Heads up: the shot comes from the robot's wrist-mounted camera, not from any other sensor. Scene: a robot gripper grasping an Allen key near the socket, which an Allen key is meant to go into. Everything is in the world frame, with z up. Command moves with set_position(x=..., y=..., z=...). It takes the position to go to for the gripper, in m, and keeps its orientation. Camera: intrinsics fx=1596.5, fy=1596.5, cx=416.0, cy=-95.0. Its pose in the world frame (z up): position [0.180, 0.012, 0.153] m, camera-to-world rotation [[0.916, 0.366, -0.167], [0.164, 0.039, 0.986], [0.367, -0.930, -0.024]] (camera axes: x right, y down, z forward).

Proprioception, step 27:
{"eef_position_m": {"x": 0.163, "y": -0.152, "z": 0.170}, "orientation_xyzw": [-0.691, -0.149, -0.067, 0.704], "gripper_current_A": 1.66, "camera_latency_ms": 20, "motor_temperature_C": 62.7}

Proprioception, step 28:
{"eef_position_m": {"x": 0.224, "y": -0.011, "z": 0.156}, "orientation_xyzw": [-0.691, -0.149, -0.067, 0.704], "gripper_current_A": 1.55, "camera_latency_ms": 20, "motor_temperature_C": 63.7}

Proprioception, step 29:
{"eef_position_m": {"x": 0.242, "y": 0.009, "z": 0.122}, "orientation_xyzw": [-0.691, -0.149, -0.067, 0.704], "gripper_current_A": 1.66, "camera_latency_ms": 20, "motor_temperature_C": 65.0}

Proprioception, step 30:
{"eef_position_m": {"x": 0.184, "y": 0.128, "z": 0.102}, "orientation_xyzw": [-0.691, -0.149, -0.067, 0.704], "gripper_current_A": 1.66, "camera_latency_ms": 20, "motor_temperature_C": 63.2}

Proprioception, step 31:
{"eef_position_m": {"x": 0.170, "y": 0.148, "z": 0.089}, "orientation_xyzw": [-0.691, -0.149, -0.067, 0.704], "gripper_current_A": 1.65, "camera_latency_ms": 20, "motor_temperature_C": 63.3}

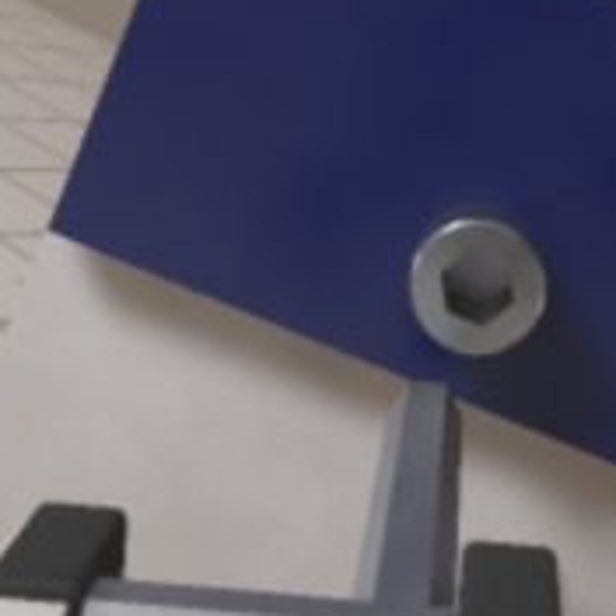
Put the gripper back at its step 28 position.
set_position(x=0.224, y=-0.011, z=0.156)

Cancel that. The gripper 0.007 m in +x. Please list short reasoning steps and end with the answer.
Now at {"x": 0.170, "y": 0.148, "z": 0.089}
Move by {"x": 0.007, "y": 0.000, "z": 0.000}
x: 0.170 + 0.007 = 0.177
y: 0.148 + 0.000 = 0.148
z: 0.089 + 0.000 = 0.089
So: set_position(x=0.177, y=0.148, z=0.089)
